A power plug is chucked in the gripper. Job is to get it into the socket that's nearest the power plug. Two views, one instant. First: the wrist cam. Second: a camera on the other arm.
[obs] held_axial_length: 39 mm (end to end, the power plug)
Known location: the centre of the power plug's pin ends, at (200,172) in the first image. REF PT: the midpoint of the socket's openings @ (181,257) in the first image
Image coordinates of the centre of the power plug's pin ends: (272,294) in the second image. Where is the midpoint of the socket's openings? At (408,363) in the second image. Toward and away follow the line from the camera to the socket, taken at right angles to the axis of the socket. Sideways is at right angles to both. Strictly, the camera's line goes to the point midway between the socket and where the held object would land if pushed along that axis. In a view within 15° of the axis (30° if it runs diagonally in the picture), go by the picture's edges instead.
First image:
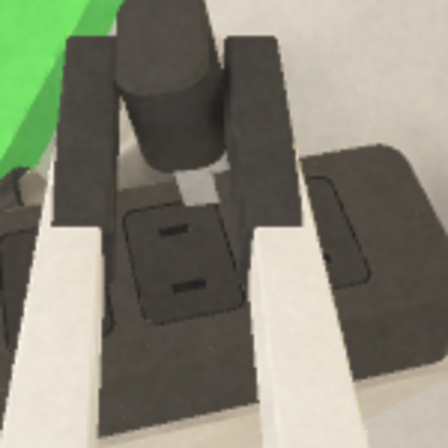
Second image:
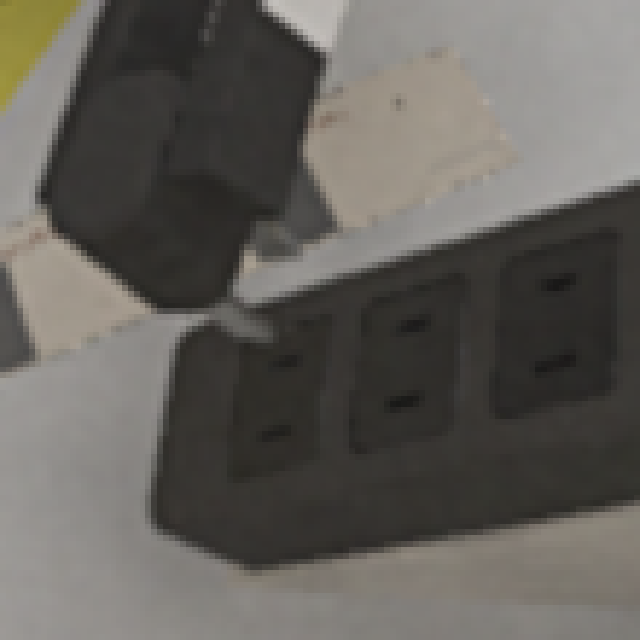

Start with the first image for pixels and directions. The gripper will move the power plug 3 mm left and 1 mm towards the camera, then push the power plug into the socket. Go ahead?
No. Swing the power plug's tail end 12° right and 3° away from the camera, pivoting on its tip. Roll it 12° counterclockwise, as seen from its tail end. Then make that move, and guide it straight in.
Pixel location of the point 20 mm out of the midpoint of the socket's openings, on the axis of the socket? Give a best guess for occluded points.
(184,198)
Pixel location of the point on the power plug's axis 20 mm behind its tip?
(181,106)
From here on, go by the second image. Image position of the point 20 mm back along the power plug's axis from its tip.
(195,225)
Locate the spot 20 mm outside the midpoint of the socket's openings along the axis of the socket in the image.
(321,309)
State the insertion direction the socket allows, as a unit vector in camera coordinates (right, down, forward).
[0.59, 0.42, 0.69]
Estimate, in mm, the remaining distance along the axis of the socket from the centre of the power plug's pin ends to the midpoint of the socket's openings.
27 mm
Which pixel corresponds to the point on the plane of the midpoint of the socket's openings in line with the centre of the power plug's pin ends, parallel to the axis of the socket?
(392,368)
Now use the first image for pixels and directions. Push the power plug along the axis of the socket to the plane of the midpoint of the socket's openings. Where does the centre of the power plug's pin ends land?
(196,254)
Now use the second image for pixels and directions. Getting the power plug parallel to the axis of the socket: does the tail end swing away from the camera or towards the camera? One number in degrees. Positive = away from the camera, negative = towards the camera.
10
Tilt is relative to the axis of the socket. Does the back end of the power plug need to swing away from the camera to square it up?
Yes
